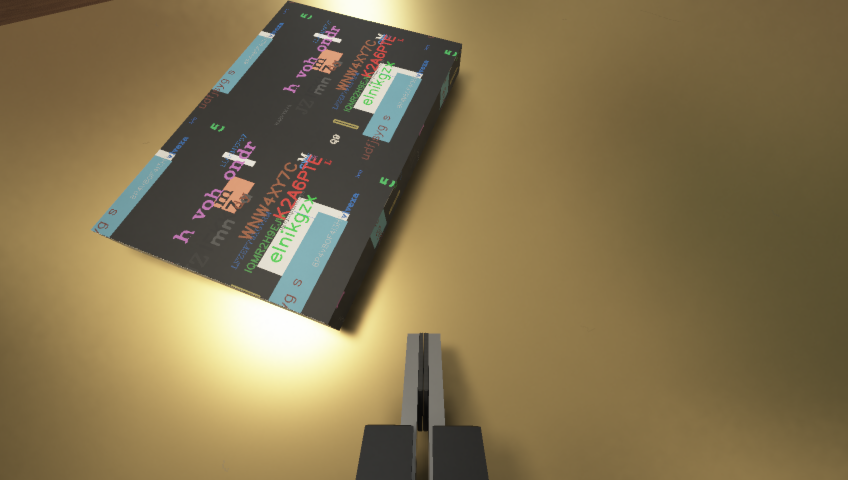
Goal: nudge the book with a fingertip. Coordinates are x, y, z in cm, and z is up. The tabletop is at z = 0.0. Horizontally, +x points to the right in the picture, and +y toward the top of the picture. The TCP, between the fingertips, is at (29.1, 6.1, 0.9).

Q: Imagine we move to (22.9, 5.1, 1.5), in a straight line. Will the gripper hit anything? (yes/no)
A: no

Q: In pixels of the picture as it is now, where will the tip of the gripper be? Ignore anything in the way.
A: (277, 374)

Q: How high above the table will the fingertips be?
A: 1.5 cm
